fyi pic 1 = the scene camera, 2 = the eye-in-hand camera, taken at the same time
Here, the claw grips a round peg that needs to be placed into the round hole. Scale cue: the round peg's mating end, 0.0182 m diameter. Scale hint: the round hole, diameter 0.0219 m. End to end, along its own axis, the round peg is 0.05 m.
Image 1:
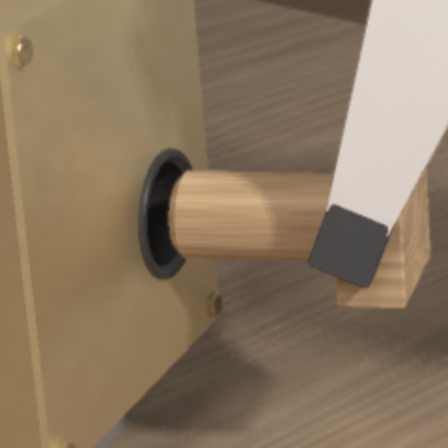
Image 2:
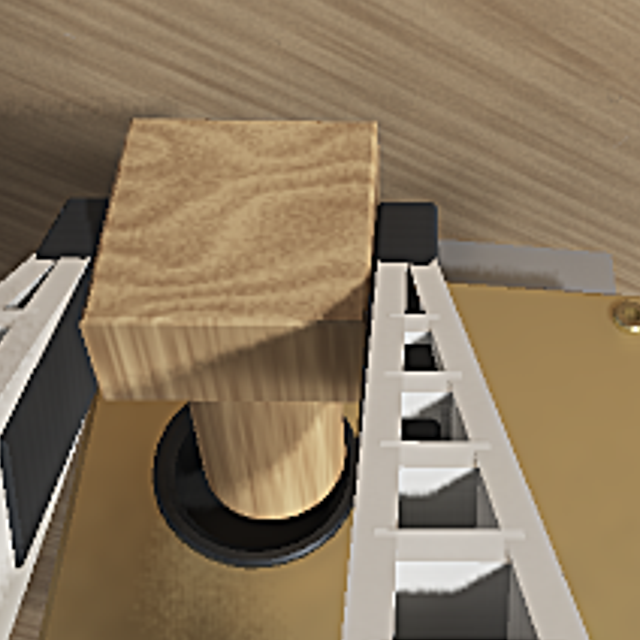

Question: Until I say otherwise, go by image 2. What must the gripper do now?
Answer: Swing the round peg's rear end 6° right, pivoting on its leading end. Shift the round peg 2.2 mm left. Then push it straight in.
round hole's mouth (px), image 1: [172, 213]
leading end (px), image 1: [180, 214]
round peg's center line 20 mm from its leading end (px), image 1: [273, 216]
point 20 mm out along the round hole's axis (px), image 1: [261, 219]
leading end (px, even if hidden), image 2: [275, 460]
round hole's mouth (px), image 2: [258, 463]
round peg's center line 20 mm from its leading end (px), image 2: [263, 375]
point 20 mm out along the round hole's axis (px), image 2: [262, 382]
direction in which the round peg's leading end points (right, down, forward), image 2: [-0.02, 0.70, 0.71]
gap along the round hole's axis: 3.0 mm
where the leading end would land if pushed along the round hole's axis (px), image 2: [275, 471]
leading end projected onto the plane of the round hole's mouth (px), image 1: [167, 213]
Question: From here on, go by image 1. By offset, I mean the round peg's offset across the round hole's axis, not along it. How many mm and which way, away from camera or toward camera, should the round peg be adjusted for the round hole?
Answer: 2.5 mm away from the camera.
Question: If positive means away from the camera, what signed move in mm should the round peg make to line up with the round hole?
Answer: +2.5 mm
